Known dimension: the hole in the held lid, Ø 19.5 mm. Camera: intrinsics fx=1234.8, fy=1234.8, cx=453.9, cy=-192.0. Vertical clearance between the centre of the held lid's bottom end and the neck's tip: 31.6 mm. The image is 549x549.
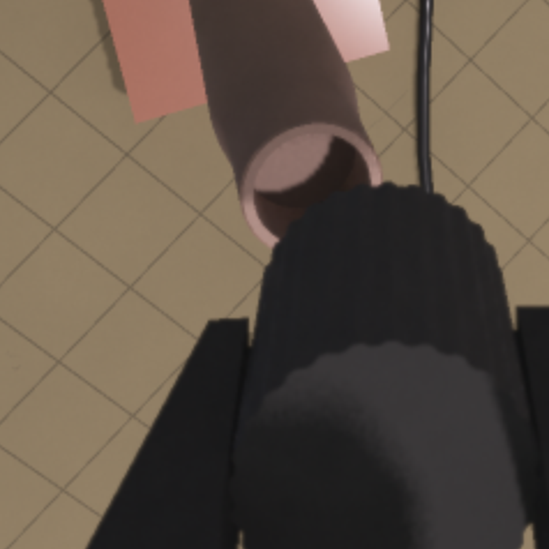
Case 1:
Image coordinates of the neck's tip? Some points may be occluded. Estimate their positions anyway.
x=312, y=189
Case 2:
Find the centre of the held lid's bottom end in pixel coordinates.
x=382, y=296
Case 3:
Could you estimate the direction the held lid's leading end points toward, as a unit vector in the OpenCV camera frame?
[-0.07, -0.14, 0.99]
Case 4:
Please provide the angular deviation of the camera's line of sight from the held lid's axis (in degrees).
30
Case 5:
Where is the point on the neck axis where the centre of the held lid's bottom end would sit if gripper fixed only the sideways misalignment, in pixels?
x=359, y=327
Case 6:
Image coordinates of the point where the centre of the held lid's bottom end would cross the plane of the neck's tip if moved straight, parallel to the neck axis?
x=331, y=165
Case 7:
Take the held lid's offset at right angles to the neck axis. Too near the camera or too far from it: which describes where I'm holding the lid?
Too near the camera.
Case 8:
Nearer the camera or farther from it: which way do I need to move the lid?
Farther from it.
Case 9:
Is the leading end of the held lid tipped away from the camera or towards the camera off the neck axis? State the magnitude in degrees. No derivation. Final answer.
4° away
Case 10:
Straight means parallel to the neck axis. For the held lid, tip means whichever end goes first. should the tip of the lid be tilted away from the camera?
no
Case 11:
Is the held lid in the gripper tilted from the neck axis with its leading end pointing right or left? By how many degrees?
11° right
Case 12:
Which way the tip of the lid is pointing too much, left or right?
It points too much to the right.
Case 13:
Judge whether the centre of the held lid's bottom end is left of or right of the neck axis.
right
